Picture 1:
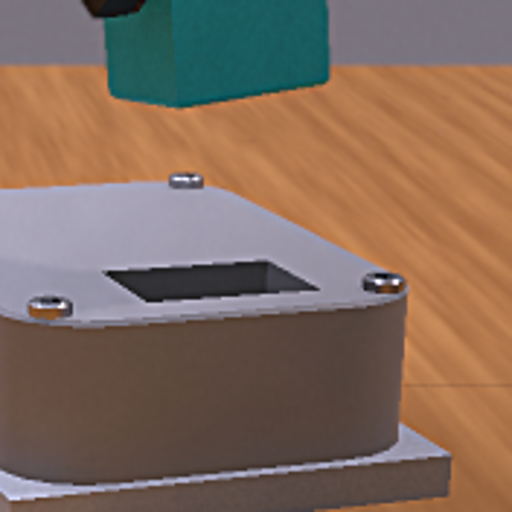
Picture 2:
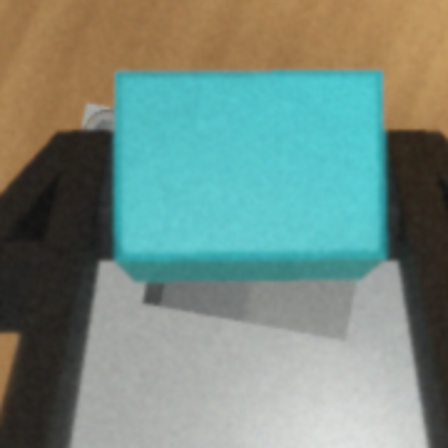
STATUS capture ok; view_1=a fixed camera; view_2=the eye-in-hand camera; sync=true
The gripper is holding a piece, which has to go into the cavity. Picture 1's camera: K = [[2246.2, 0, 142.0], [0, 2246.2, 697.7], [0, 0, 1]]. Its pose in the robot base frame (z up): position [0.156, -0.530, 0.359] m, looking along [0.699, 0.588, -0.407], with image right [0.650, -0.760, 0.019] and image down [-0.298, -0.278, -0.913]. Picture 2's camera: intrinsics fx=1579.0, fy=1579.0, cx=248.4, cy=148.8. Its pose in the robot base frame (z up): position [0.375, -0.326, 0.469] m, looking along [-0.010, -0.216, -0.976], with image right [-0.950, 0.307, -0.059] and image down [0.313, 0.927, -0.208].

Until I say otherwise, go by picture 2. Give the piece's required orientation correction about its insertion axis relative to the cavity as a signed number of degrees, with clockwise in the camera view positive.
11.2°

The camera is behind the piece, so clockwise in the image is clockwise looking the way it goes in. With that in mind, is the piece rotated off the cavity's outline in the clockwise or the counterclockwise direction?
It's rotated off in the counterclockwise direction.

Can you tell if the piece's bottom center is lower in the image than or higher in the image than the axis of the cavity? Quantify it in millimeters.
Higher, 1.2 mm

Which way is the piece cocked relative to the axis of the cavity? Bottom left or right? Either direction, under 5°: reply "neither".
neither

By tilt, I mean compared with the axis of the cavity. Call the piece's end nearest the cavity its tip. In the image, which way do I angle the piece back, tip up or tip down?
Tip down

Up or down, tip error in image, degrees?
Up 3.6°
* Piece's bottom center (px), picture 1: (219, 91)
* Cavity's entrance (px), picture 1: (209, 280)
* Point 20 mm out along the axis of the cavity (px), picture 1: (215, 120)
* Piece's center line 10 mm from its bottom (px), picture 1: (214, 6)
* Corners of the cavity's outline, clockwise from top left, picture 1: (100, 271), (267, 260), (321, 289), (147, 302)
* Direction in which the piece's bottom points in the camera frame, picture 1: [0.07, 0.92, 0.39]
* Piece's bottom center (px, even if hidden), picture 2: (246, 202)
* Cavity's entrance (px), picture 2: (257, 248)
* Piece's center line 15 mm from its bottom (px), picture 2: (248, 183)
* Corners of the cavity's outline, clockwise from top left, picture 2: (171, 159), (371, 194), (345, 341), (142, 303)
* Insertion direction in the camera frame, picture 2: [0.06, 0.21, 0.98]
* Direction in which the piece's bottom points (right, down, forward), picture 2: [-0.01, 0.15, 0.99]
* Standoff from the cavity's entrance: 23.6 mm
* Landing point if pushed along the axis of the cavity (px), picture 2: (259, 238)
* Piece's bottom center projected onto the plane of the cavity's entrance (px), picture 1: (213, 282)

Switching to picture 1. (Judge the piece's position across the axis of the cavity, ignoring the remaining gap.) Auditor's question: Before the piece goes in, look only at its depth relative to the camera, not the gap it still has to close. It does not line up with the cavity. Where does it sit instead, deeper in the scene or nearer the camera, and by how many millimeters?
Nearer the camera, 1.1 mm
